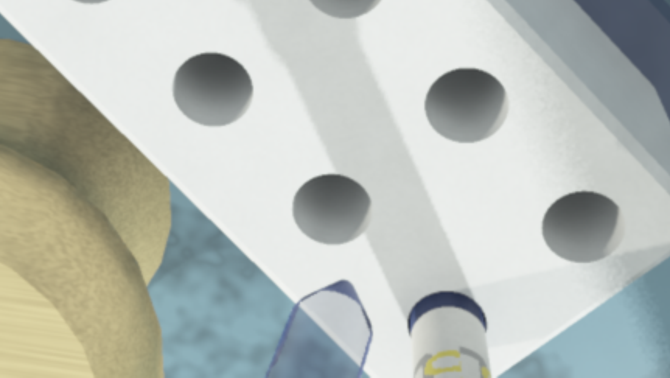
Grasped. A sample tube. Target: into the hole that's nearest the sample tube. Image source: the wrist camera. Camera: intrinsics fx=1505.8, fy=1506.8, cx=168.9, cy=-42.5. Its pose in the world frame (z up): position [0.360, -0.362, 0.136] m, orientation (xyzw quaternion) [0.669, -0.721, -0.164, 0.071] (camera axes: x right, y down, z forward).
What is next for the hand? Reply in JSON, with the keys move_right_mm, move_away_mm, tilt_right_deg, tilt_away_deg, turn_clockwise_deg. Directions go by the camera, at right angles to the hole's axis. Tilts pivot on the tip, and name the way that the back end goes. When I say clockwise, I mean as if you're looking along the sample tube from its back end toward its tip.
{"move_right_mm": -1.8, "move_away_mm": -0.1, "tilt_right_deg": 10, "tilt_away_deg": 0, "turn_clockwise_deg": 0}
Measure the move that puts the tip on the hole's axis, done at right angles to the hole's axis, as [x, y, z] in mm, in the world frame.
[0.2, 1.8, 0.0]
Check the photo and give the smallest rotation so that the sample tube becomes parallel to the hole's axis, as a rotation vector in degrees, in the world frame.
[10, -1, 0]
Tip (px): (344, 288)
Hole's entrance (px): (332, 209)
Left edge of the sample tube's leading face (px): (334, 286)
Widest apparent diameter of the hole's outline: 81 px
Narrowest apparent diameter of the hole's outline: 71 px
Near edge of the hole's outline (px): (332, 173)
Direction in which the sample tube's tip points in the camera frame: [0.29, -0.33, 0.90]
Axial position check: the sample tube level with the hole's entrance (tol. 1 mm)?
No
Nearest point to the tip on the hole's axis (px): (329, 286)
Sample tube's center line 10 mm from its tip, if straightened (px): (343, 336)
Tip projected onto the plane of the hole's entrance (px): (345, 210)
